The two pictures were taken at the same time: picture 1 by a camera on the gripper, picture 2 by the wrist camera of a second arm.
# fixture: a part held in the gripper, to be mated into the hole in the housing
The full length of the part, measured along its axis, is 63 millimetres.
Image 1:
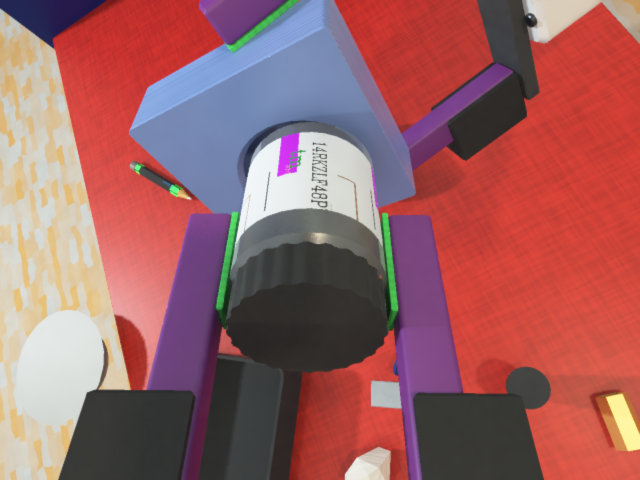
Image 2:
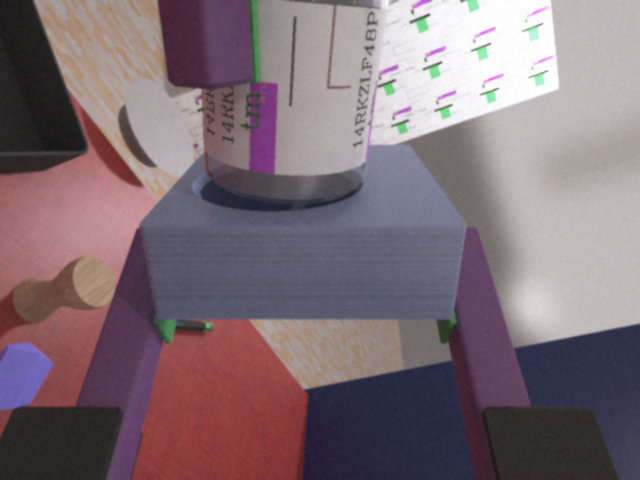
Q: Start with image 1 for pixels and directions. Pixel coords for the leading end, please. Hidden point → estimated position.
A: (311, 172)

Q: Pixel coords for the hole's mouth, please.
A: (303, 175)

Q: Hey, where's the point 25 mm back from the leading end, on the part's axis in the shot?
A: (310, 223)

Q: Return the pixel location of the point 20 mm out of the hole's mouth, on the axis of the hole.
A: (302, 218)

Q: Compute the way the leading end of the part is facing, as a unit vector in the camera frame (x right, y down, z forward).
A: [0.01, -0.72, 0.70]

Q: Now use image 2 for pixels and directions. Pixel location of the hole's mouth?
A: (278, 180)

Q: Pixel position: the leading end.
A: (285, 175)

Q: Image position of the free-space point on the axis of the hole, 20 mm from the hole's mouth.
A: (275, 105)

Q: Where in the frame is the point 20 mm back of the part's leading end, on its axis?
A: (289, 97)

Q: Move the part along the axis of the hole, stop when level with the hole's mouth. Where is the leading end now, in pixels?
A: (285, 185)

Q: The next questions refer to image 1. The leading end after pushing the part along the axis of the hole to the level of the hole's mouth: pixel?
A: (311, 166)

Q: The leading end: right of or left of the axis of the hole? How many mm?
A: 2.6 mm right

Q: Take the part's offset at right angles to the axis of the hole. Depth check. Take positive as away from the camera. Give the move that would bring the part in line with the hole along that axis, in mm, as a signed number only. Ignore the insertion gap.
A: +4.2

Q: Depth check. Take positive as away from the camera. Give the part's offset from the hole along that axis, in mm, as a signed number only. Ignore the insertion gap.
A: -4.2

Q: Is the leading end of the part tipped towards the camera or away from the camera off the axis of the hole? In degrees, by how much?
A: 6 degrees away

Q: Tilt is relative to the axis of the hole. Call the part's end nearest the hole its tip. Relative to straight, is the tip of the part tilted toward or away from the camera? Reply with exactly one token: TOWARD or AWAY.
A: AWAY

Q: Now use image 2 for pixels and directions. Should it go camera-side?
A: No.

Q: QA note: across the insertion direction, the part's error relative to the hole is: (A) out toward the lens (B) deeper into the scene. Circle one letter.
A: A
